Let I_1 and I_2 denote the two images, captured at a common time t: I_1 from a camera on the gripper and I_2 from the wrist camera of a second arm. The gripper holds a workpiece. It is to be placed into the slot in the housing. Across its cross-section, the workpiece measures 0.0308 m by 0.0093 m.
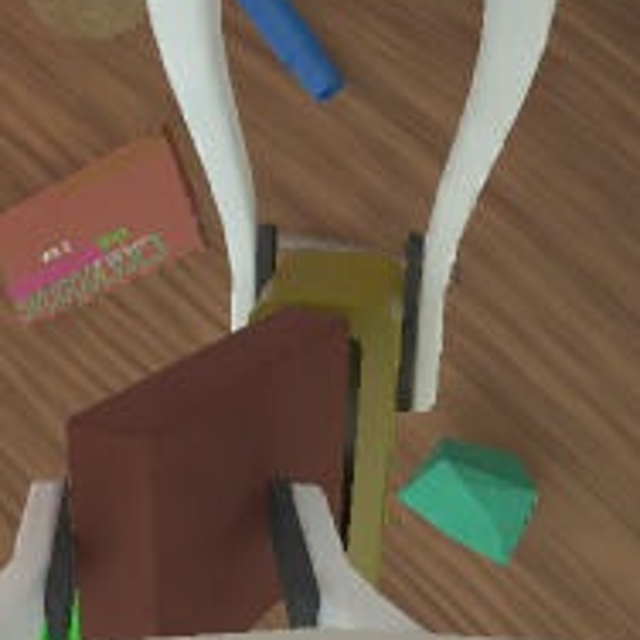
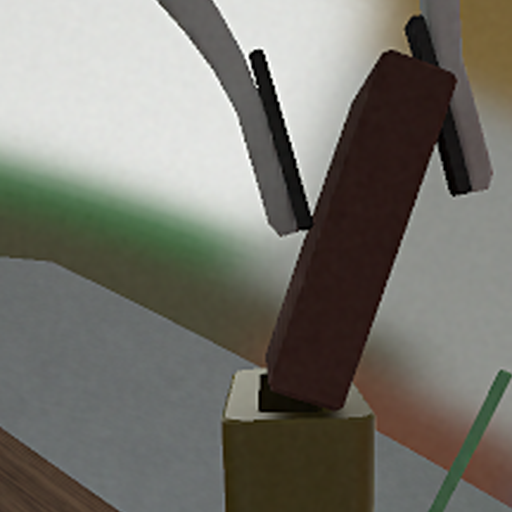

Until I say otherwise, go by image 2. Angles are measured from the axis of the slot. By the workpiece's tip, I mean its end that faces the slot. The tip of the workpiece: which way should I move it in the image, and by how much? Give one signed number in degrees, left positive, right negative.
-20°
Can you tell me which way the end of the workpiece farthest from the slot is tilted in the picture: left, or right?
Right
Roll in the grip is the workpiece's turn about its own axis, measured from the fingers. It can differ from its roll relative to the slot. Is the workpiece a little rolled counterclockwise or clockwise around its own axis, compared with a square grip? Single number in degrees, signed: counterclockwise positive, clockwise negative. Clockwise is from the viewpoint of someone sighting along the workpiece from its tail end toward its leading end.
3
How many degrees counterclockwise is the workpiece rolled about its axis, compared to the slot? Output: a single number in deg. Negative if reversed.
1
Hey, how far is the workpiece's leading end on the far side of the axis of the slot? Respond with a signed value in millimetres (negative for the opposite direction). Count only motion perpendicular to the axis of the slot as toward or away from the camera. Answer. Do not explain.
-4.1
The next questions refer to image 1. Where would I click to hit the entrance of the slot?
(315, 454)
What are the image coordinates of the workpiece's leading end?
(313, 428)
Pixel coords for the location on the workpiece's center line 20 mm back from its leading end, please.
(232, 488)
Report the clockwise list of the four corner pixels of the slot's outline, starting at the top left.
(280, 331), (363, 337), (346, 568), (271, 560)
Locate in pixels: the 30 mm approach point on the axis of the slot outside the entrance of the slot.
(283, 567)
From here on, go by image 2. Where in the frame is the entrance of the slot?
(294, 389)
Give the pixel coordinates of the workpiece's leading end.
(297, 382)
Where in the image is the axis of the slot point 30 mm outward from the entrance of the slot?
(289, 176)
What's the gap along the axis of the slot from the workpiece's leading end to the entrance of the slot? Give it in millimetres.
1.7 mm
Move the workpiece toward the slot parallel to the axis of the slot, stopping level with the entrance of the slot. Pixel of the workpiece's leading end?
(298, 394)
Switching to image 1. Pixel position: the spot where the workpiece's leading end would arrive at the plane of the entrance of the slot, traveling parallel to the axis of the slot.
(314, 423)
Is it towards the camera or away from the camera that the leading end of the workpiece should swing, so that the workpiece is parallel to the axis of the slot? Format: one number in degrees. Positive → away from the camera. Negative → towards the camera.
5
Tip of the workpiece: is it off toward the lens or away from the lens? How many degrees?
Toward the lens, 5°
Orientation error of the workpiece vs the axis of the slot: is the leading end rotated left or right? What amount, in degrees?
Right, 19 degrees
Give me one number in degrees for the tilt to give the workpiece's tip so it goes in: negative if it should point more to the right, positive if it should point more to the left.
+19°
